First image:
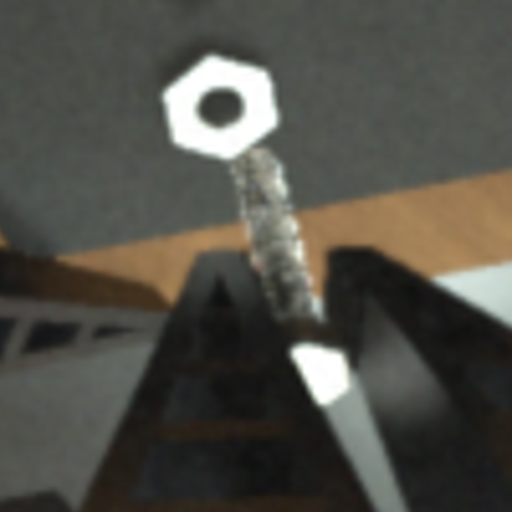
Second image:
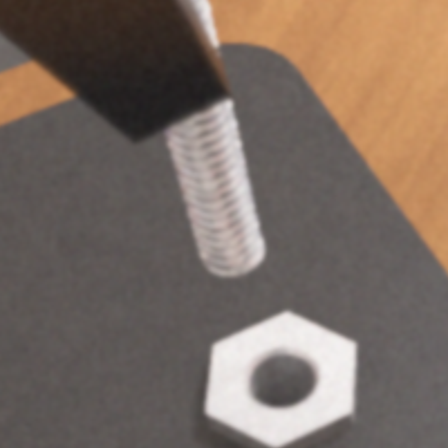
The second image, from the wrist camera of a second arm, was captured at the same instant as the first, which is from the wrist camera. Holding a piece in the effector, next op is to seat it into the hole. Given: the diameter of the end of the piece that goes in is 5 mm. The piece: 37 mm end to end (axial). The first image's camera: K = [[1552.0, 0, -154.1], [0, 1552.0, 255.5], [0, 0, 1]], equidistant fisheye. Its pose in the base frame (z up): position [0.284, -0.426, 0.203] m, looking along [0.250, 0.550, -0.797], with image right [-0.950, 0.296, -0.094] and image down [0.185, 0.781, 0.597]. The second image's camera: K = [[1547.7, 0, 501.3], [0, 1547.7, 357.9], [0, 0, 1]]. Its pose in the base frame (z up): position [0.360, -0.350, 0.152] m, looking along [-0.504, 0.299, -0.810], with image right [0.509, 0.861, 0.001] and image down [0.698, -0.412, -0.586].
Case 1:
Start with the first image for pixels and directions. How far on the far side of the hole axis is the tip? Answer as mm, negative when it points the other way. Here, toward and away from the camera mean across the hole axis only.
-1.2

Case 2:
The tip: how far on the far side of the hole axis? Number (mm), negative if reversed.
-1.2

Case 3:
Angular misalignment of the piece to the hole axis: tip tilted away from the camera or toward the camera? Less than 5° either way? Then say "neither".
neither

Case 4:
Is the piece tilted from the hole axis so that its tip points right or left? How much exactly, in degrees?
left, 1°
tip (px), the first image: (254, 164)
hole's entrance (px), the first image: (220, 108)
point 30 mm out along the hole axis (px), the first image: (250, 257)
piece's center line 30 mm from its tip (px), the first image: (295, 330)
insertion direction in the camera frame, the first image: [0.09, -0.60, 0.80]
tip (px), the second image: (232, 254)
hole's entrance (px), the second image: (281, 377)
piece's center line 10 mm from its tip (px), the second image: (210, 167)
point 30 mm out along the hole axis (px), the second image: (233, 134)
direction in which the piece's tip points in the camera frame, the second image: [0.02, 0.59, 0.80]
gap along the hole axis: 14.9 mm
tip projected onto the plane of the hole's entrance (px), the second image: (256, 364)
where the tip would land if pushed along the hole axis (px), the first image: (238, 96)
